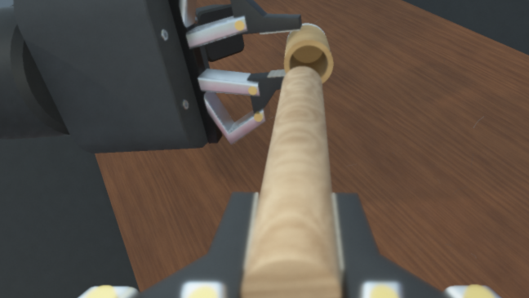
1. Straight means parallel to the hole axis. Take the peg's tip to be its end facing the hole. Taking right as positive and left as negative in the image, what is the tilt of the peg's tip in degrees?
2°

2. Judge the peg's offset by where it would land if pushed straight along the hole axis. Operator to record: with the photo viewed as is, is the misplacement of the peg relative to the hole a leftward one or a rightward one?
Leftward

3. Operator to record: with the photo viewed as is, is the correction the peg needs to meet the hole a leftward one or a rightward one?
Rightward

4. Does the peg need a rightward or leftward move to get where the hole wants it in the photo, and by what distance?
Rightward, 3.1 mm

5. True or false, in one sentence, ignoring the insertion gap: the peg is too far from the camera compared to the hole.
True, it is too far from the camera.

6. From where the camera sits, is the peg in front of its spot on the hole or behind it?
behind
